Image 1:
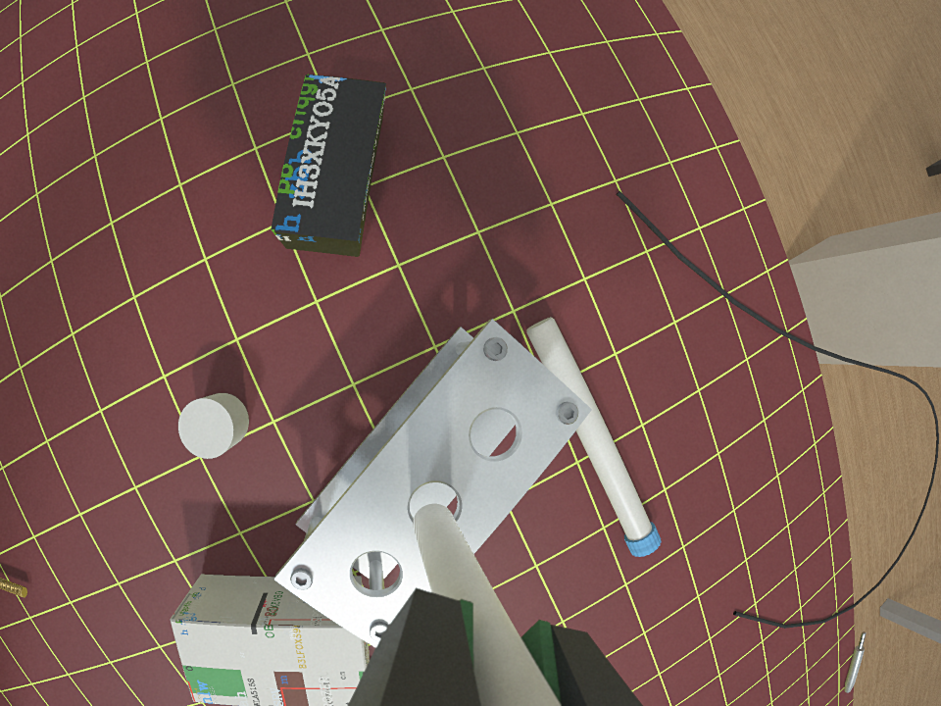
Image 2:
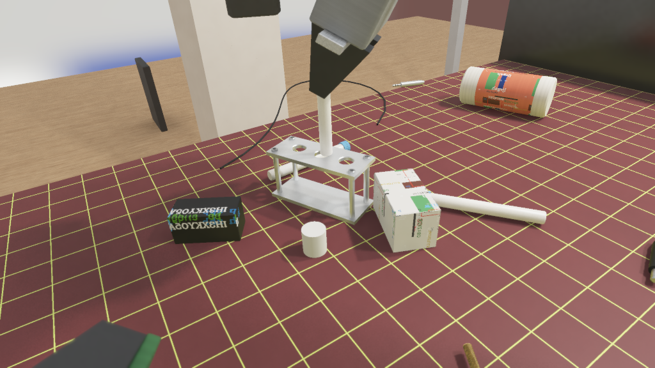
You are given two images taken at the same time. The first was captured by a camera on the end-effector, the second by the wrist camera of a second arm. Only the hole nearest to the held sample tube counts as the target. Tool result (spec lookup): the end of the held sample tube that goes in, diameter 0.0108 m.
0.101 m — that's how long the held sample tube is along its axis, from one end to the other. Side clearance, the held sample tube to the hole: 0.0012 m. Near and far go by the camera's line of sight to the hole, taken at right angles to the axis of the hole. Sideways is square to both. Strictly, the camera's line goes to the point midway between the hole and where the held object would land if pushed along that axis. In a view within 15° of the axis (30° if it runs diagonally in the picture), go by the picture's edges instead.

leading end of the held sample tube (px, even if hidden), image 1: [433, 521]
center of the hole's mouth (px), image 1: [434, 507]
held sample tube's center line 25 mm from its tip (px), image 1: [448, 559]
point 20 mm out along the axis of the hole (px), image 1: [446, 533]
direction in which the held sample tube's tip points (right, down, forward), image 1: [-0.20, 0.00, 0.98]
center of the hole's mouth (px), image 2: [321, 153]
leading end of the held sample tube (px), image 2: [326, 153]
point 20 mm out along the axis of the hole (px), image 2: [320, 133]
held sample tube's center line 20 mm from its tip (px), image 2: [325, 132]
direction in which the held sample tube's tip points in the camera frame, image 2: [0.04, 0.84, 0.54]
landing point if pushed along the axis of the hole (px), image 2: [326, 153]
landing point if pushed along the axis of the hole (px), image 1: [433, 521]

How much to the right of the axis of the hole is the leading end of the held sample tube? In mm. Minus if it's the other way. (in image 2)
4.1

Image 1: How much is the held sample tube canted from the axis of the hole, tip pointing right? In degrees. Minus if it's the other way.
0
